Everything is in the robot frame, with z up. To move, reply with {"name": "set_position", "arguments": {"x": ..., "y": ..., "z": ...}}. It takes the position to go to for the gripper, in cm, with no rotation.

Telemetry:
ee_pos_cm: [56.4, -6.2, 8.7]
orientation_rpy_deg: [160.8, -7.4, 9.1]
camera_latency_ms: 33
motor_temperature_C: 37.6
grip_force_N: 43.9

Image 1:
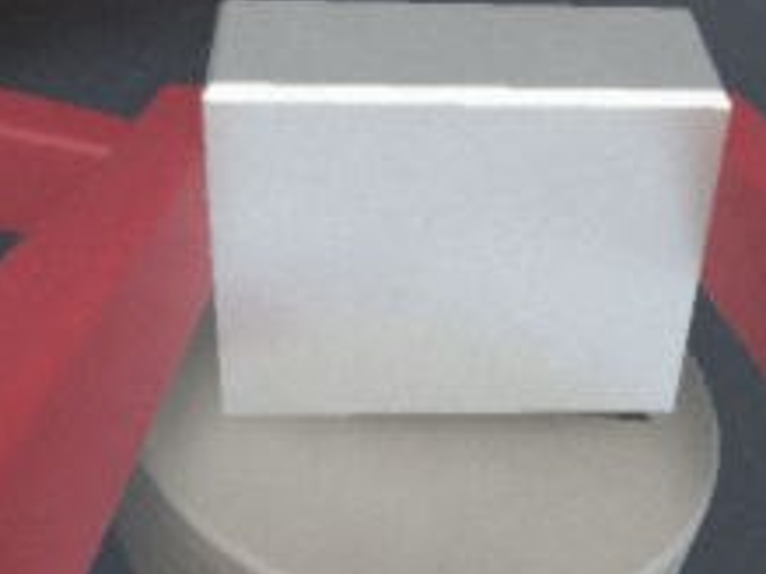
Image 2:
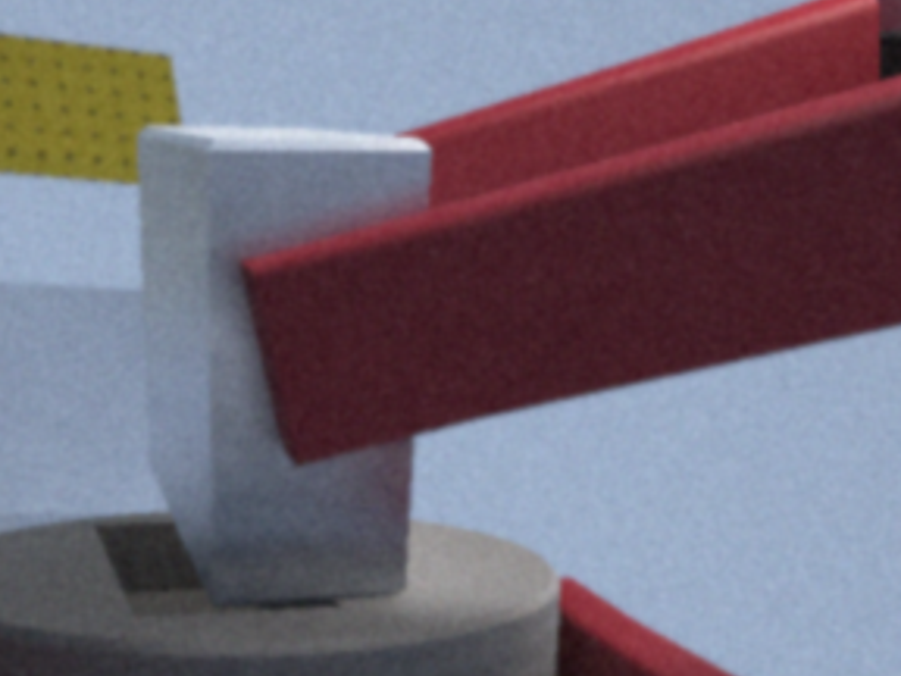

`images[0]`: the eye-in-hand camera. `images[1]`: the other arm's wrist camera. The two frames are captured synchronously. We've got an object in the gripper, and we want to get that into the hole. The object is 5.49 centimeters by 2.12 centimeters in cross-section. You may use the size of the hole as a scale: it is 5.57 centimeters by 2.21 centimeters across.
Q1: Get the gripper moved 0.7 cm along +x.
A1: {"name": "set_position", "arguments": {"x": 57.1, "y": -6.2, "z": 8.7}}
